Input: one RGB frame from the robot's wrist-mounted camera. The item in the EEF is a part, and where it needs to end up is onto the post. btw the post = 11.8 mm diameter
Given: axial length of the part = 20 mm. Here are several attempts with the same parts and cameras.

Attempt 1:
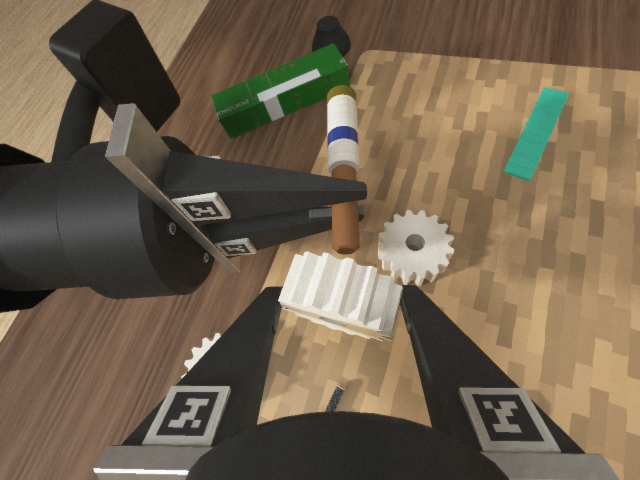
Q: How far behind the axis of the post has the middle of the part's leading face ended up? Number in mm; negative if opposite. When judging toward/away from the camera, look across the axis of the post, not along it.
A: 7.0
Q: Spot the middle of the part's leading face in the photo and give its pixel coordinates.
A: (346,276)
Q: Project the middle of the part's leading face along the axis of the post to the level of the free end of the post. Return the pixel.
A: (345,256)
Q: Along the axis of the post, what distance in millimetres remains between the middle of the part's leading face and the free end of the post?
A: 9.0 mm

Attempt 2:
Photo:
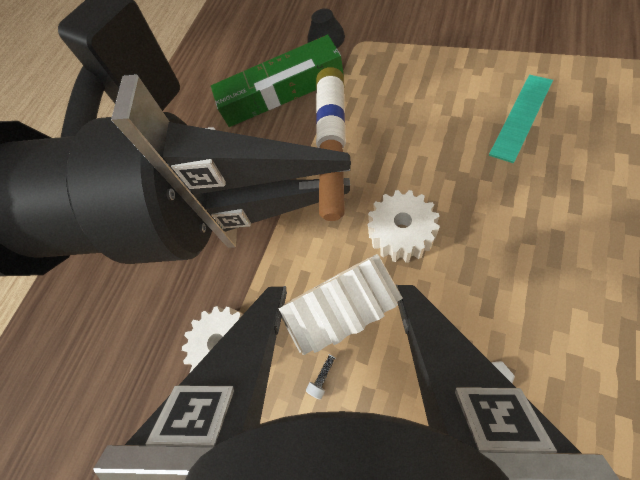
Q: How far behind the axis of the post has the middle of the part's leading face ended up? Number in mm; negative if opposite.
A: 1.9
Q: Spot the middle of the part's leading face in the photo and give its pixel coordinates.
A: (327,281)
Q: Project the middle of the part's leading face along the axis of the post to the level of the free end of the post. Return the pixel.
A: (327,219)
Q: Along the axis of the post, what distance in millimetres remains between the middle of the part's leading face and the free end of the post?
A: 29.7 mm

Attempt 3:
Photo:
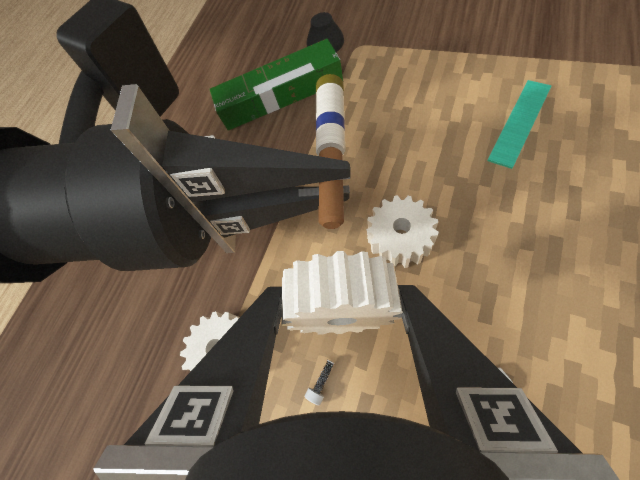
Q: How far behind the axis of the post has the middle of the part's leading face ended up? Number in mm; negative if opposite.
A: 1.6
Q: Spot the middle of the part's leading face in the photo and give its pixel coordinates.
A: (338,275)
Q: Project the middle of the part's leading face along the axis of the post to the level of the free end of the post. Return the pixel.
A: (337,226)
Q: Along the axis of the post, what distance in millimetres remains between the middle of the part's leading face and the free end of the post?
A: 23.4 mm

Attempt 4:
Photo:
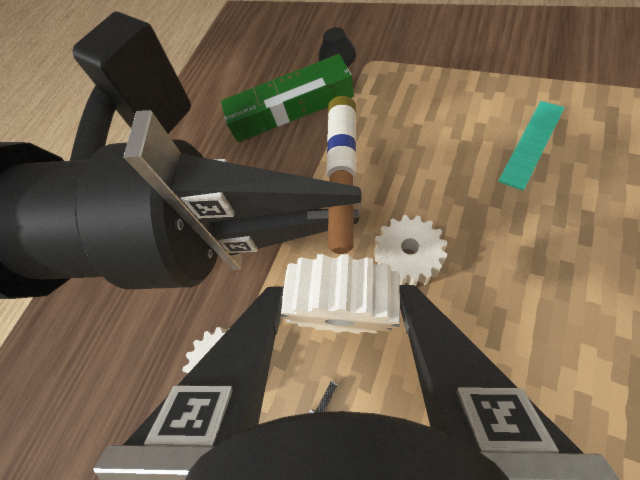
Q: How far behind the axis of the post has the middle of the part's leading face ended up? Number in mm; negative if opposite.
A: -1.4
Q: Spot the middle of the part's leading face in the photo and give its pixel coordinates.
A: (342,275)
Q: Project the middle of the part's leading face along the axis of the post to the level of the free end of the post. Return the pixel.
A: (342,249)
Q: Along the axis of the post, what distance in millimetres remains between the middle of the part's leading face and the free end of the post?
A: 12.3 mm

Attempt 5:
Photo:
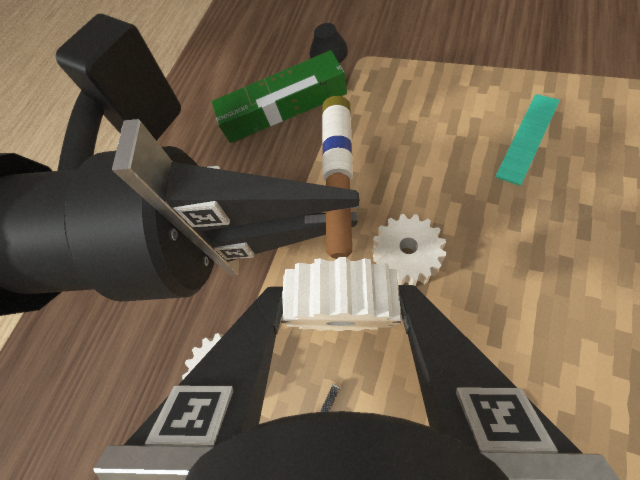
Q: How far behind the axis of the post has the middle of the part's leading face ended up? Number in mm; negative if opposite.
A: 0.0
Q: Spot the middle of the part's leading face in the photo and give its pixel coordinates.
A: (339,276)
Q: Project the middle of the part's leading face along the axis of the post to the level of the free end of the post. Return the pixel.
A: (339,256)
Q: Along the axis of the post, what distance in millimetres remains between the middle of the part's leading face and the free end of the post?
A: 9.3 mm

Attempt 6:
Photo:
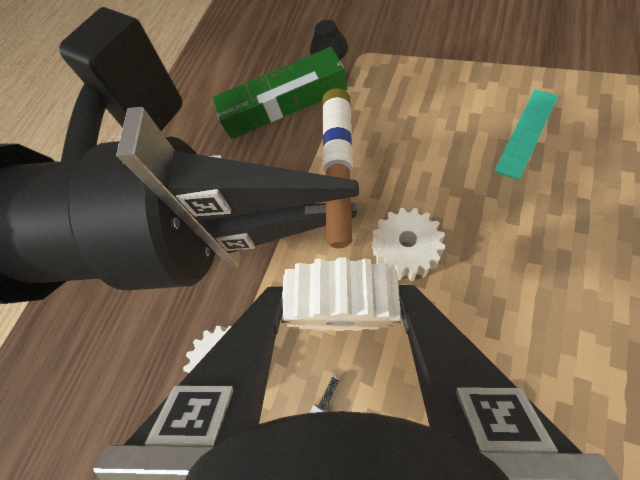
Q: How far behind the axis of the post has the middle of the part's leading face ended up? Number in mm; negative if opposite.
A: 0.1
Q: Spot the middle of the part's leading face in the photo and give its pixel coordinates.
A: (339,276)
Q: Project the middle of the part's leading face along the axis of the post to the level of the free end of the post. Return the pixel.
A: (339,245)
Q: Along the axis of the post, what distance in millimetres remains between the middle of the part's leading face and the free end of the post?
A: 14.5 mm

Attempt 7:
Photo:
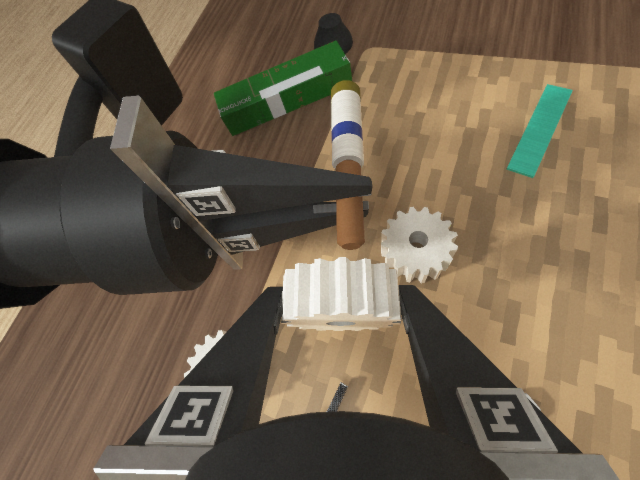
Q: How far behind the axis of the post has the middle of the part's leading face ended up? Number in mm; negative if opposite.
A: 8.3
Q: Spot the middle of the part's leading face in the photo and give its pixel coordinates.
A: (339,276)
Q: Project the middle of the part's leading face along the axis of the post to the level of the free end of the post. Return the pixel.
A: (339,253)
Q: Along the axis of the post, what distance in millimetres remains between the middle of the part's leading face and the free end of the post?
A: 10.4 mm

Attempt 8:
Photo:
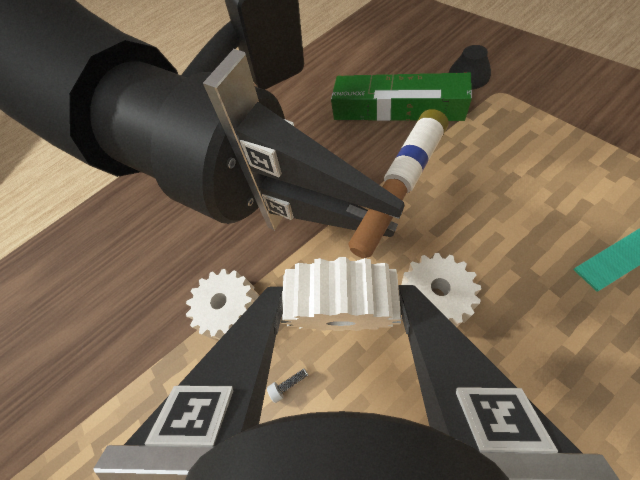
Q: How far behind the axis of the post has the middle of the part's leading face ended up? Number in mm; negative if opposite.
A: -0.1
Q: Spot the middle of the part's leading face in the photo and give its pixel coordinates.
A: (339,276)
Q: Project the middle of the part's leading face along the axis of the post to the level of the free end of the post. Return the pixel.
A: (354,251)
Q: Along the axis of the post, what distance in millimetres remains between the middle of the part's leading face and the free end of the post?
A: 13.6 mm
